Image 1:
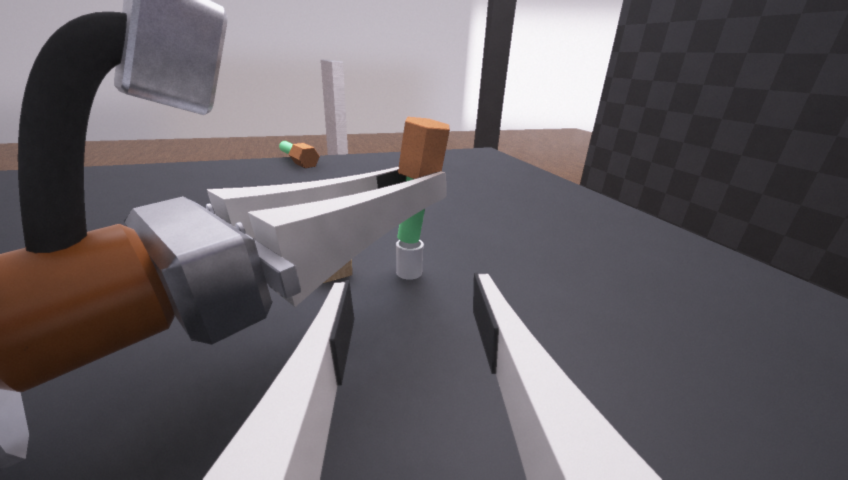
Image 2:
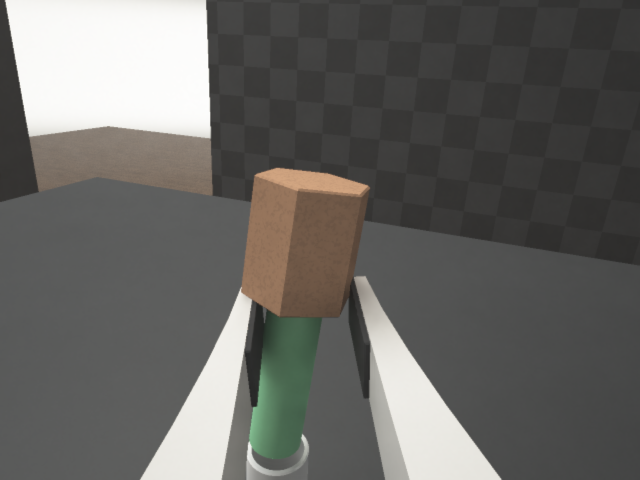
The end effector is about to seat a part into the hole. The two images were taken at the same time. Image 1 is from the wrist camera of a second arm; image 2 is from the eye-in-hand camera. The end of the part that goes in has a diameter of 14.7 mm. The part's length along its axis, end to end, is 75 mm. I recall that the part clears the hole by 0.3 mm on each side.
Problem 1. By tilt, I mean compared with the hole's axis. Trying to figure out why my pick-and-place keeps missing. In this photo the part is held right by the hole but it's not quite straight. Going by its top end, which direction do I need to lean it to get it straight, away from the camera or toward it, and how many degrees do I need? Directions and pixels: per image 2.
Toward the camera, 4°

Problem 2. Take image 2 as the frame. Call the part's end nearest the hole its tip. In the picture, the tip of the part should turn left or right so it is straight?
right

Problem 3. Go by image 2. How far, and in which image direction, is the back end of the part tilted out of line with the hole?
6° to the right

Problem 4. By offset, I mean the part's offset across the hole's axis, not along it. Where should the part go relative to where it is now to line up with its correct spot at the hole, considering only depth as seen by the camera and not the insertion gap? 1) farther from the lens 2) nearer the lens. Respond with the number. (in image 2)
1

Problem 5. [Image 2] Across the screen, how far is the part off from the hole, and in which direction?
1 mm to the left

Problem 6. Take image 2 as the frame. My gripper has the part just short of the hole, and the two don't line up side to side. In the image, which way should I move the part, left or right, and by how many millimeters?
Right, 1 mm

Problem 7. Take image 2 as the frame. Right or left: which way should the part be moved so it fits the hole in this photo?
right
